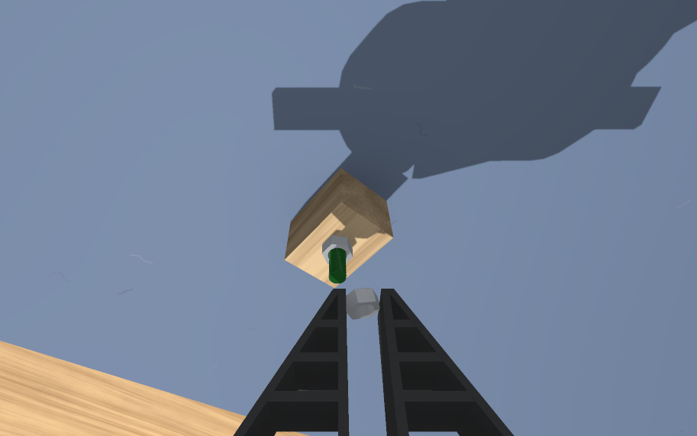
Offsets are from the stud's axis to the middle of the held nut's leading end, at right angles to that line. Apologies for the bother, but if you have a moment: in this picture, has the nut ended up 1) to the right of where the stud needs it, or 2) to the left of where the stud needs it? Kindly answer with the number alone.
1

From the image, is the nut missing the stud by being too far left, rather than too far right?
No

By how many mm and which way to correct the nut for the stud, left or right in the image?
7 mm left

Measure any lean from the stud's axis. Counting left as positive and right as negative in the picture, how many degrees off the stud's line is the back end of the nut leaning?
-10°

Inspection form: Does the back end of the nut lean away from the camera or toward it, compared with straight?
The back end leans 11° away from the camera.

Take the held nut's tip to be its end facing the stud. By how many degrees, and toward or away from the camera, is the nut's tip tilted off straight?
11 degrees, toward the camera.
